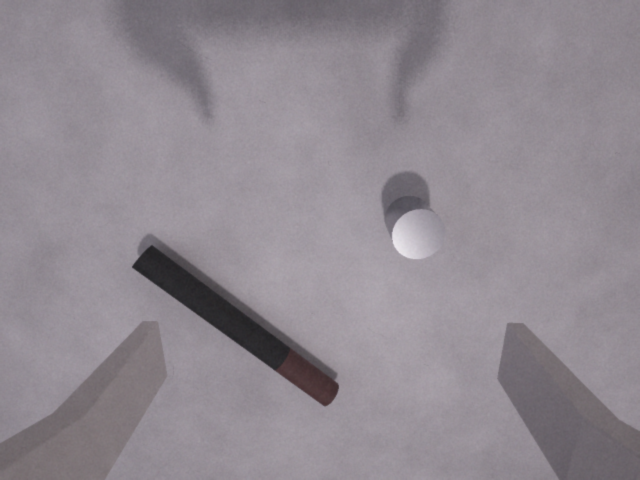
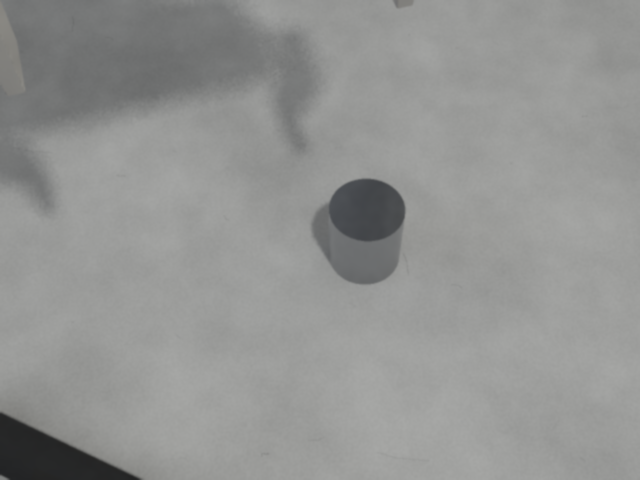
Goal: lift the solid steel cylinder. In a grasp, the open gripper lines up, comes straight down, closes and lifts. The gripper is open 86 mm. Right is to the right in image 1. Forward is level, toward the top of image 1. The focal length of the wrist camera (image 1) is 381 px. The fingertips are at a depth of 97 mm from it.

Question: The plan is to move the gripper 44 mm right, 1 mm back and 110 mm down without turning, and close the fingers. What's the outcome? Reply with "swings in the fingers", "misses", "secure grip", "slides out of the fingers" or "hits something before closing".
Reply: secure grip

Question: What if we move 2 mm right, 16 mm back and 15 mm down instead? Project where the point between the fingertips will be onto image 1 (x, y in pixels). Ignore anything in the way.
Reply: (336, 367)

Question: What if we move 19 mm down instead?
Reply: (330, 312)
